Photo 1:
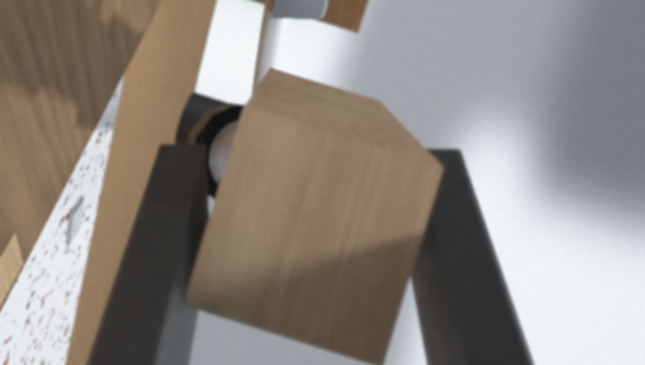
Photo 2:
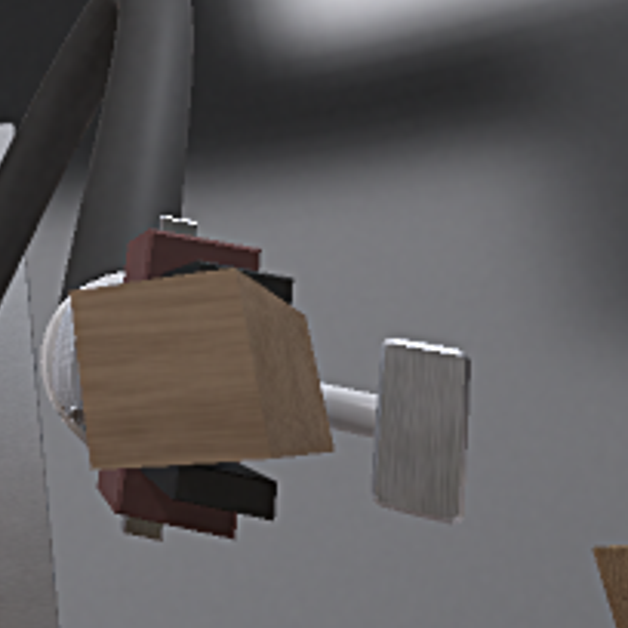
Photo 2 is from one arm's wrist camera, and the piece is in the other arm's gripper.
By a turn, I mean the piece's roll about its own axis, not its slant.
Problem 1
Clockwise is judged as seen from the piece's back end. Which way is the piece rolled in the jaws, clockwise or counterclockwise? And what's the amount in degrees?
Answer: 16° clockwise

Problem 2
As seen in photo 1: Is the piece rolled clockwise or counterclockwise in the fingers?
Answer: Clockwise
